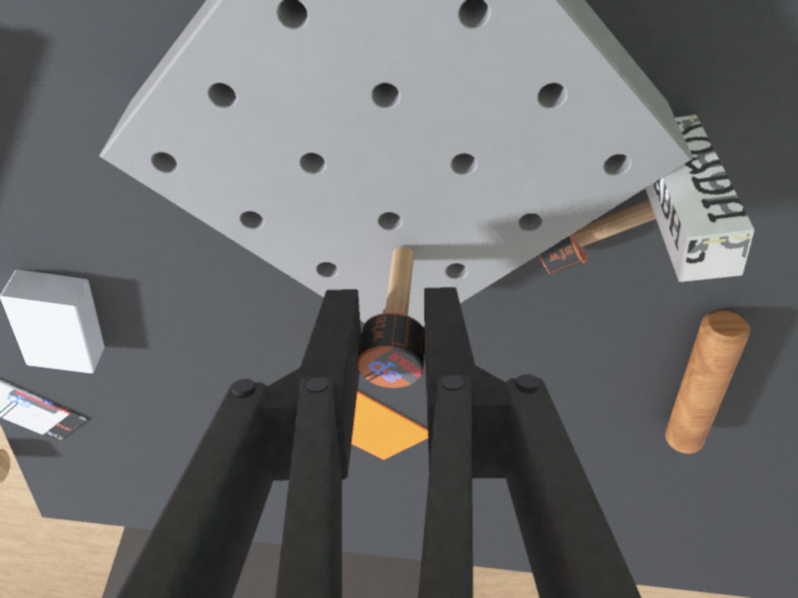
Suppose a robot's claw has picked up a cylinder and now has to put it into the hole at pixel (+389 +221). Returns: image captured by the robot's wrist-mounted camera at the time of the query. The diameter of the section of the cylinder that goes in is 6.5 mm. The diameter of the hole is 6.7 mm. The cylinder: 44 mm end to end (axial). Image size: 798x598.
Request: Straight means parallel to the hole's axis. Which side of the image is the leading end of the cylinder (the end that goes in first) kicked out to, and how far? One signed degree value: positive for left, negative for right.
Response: -3.3°
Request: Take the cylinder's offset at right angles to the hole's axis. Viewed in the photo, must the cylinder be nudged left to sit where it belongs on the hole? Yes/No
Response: Yes
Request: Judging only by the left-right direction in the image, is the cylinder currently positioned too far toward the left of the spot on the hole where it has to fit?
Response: No
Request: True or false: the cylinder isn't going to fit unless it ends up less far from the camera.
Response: True
